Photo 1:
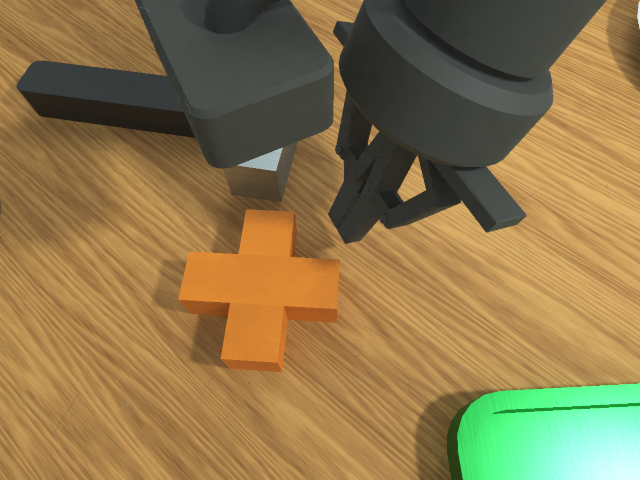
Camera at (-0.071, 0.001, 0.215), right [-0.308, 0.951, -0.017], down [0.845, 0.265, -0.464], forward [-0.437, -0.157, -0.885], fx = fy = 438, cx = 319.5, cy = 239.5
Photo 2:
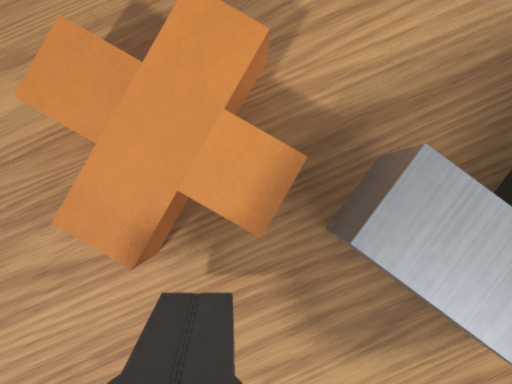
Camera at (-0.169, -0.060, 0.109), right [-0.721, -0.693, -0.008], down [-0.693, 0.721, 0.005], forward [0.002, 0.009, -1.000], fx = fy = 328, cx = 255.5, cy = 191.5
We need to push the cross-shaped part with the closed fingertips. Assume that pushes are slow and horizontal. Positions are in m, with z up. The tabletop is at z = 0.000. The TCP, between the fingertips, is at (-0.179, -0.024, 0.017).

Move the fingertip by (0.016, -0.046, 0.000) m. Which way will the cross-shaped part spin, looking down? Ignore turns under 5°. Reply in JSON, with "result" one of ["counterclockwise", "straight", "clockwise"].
{"result": "counterclockwise"}

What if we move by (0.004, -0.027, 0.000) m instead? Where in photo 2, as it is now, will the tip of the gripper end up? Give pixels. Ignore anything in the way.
(254, 230)

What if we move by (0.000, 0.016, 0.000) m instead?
(158, 348)

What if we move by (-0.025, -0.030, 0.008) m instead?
(342, 302)
